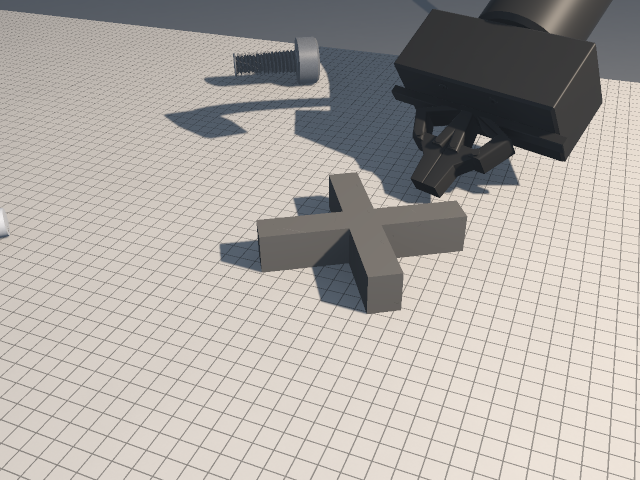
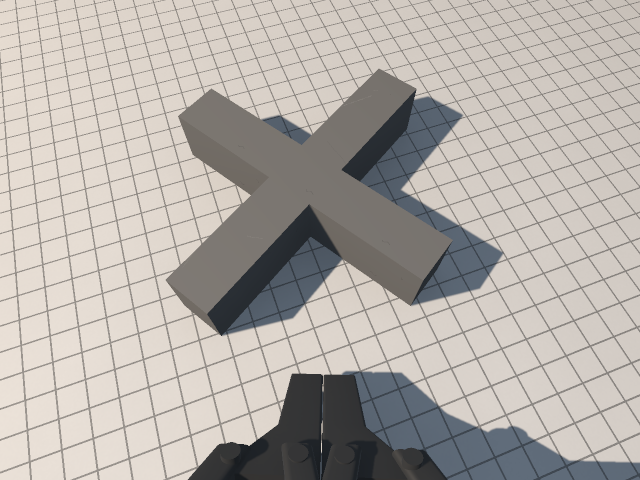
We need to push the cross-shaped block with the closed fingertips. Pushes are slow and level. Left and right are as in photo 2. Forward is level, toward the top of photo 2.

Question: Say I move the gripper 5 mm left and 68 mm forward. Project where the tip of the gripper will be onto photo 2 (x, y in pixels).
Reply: (306, 190)

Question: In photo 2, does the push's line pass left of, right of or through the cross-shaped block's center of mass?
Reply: Through it

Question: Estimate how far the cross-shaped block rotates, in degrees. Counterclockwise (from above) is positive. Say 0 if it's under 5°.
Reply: 0

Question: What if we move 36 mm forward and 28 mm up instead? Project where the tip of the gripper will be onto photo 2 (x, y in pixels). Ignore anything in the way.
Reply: (323, 231)

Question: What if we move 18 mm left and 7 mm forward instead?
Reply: (260, 365)
